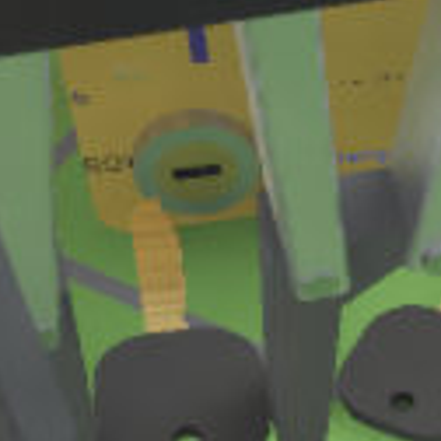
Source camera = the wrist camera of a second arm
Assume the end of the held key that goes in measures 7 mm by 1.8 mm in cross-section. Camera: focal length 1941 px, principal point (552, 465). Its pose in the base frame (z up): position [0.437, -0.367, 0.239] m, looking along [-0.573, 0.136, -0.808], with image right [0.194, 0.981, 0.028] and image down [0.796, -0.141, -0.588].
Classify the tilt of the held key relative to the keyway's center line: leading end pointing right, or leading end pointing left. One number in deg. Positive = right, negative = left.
-2
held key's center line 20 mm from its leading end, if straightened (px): (162, 302)
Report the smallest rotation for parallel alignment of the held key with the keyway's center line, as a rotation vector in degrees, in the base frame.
[0, -1, -2]
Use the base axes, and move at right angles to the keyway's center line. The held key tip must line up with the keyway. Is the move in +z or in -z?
-z
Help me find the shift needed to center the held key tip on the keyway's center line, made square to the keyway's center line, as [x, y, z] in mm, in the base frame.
[0.0, 7.1, -6.3]
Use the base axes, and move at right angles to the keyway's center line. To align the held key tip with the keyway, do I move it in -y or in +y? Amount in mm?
7.1 mm +y
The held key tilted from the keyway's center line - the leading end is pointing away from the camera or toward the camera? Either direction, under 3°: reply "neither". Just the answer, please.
neither
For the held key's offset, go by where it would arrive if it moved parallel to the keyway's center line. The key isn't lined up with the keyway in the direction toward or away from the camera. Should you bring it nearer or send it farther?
Farther
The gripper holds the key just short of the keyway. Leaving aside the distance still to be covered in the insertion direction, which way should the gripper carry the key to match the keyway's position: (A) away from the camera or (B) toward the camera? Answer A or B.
A
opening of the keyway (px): (196, 172)
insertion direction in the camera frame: [-0.19, -0.80, 0.57]
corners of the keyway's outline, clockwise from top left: (171, 169), (220, 163), (222, 174), (173, 180)
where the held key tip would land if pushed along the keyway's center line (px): (146, 148)
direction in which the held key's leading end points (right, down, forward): [-0.22, -0.80, 0.55]
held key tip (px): (151, 202)
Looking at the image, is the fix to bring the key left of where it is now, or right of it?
The fix is to bring it right.
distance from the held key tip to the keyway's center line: 9.5 mm
